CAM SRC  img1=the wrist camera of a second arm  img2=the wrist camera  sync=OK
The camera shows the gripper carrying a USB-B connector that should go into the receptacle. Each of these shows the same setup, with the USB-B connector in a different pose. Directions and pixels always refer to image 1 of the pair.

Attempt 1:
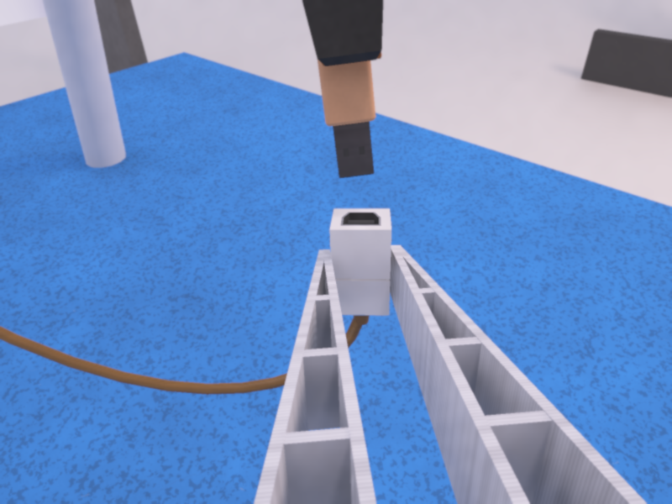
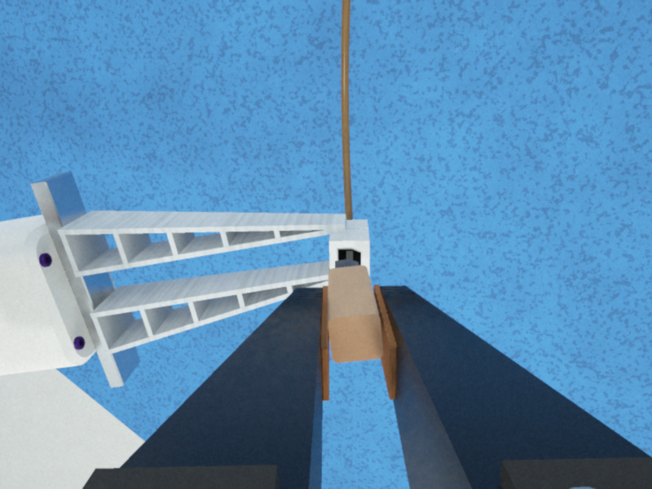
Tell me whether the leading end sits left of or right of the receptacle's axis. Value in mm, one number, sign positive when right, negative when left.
-1.2
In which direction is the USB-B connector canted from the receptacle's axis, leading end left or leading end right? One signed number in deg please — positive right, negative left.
5.9
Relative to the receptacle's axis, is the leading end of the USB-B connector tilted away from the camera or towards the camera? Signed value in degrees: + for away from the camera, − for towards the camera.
-2.6
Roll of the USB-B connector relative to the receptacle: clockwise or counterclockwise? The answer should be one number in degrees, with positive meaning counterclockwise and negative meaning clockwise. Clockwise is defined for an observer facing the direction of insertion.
5.1
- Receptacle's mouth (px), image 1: (361, 218)

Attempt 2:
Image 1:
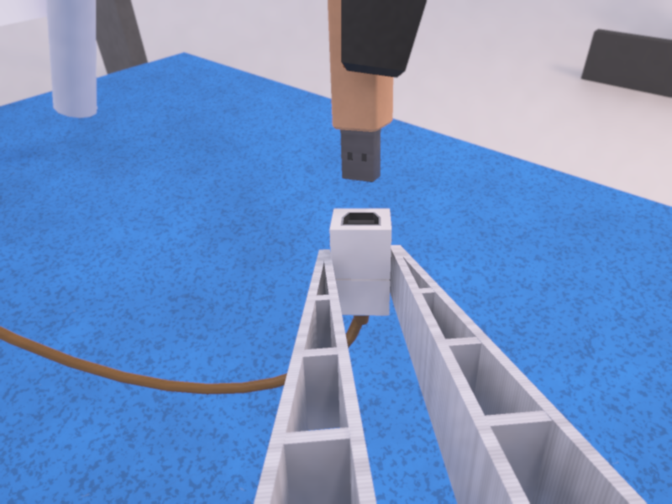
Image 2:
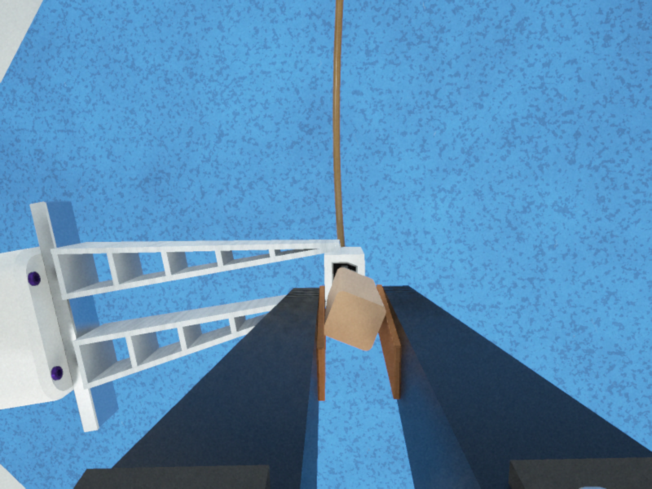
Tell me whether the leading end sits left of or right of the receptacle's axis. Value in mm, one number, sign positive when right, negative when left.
0.6
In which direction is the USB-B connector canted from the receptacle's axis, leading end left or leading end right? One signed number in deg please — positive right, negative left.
0.7
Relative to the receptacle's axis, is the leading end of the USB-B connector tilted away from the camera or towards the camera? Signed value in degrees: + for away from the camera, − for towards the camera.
0.8
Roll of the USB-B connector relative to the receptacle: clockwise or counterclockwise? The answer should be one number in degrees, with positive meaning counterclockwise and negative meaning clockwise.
-22.4
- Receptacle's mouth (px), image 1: (361, 218)
